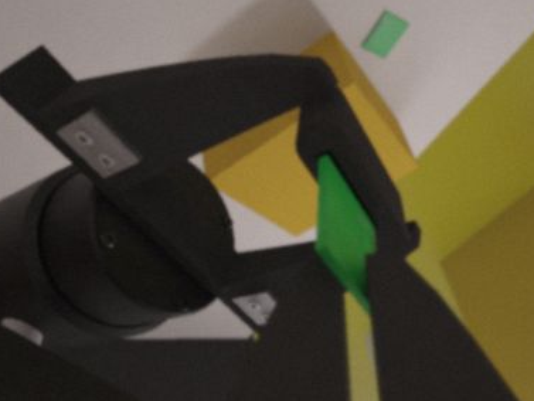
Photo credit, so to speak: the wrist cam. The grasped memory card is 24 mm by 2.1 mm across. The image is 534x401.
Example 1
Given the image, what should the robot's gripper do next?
It's lined up and straight, so push it straight in.
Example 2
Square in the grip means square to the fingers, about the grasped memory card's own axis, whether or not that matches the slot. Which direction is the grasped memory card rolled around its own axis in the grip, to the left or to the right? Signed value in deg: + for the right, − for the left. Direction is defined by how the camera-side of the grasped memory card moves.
-26.0
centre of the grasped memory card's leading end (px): [347, 194]
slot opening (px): [348, 194]
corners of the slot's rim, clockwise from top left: [314, 156], [329, 149], [378, 226], [365, 232]
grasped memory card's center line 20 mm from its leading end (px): [350, 247]
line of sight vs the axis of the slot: 33.9 degrees
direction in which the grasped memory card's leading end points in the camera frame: [-0.02, -0.65, 0.76]
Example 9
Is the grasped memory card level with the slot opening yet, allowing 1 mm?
yes
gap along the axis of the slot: 0.001 m
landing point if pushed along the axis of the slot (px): [347, 192]
